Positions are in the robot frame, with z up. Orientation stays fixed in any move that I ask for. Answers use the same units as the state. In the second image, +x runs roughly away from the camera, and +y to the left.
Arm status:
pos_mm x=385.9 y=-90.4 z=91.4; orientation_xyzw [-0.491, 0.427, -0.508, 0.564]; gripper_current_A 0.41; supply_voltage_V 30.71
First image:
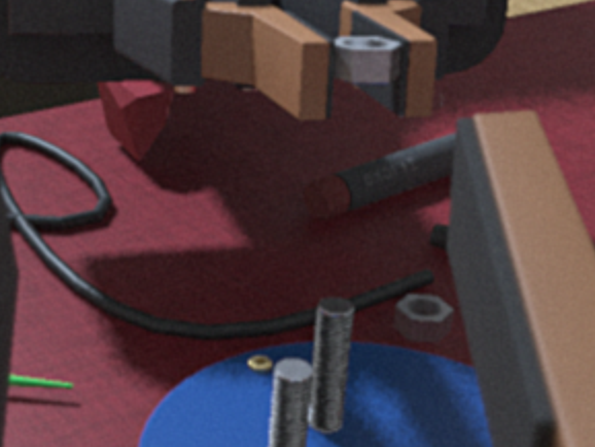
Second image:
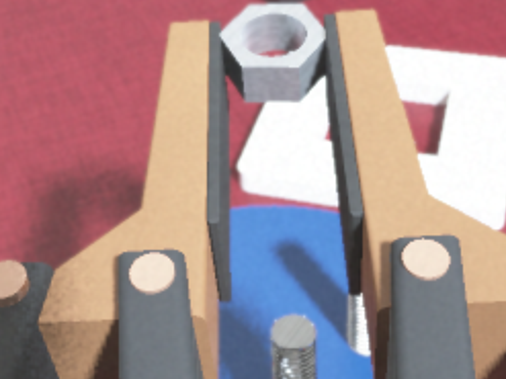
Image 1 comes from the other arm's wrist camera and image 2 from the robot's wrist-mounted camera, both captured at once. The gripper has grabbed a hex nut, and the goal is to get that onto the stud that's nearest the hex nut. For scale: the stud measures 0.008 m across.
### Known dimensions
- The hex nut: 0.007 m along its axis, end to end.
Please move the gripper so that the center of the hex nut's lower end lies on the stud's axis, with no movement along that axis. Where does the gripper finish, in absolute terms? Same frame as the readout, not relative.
x=386.1 y=-91.5 z=91.4
